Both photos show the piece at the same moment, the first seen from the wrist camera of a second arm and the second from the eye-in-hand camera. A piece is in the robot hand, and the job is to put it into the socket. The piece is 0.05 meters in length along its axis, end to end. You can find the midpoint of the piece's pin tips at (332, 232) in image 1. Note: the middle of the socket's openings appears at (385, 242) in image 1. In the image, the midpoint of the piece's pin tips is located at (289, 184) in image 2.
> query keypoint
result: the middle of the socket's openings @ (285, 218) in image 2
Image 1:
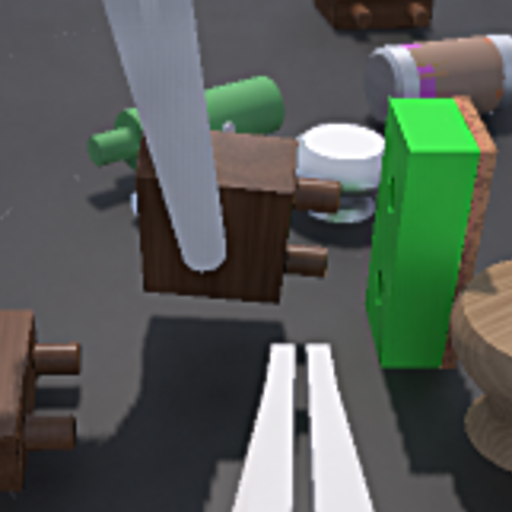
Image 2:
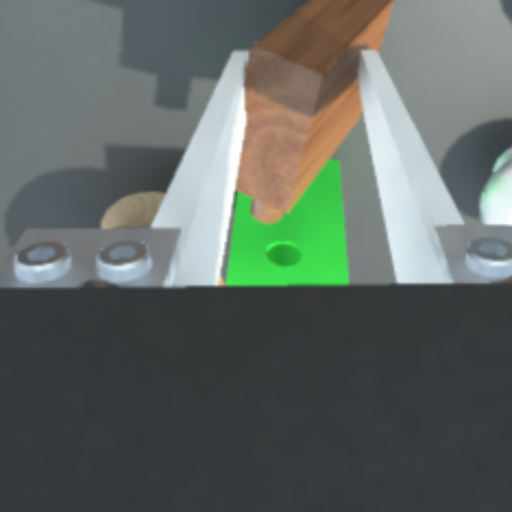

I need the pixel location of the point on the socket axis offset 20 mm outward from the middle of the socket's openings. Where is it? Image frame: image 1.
(310, 242)

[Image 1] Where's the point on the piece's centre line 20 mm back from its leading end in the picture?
(257, 224)

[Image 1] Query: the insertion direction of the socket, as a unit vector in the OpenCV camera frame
[0.99, -0.01, 0.12]

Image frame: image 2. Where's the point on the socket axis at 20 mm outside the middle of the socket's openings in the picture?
(291, 160)

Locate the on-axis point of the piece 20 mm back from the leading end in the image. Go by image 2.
(304, 123)

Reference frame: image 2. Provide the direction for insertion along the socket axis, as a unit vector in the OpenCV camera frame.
[-0.10, 0.88, 0.47]

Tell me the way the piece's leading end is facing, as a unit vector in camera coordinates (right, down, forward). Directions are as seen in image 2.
[-0.21, 0.84, 0.50]

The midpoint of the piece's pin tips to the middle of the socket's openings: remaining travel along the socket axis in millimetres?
14 mm

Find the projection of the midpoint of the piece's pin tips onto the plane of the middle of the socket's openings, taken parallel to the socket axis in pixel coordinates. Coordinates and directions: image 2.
(284, 226)

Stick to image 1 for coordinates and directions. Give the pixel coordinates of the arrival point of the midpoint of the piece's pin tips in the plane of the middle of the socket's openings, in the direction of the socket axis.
(386, 232)

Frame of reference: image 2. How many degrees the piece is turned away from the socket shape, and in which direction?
24° clockwise

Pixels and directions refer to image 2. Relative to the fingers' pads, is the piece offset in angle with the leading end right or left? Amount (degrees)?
Left, 12°

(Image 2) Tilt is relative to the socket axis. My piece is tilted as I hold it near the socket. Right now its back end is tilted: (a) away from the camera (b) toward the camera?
b

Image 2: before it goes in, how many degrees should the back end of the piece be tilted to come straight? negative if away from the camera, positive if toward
-2°

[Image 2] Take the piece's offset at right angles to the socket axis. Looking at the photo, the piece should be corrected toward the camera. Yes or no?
No

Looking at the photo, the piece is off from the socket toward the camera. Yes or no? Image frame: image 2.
Yes

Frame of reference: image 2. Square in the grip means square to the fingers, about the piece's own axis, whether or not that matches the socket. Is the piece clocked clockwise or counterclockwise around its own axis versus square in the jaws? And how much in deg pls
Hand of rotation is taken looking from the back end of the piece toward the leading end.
Clockwise, 24°

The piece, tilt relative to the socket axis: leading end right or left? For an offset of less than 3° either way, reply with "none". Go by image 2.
Left

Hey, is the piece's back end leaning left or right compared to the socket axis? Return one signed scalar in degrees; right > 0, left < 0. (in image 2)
6

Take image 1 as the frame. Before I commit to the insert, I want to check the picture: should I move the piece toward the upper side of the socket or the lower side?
Move it toward the lower side in the picture.
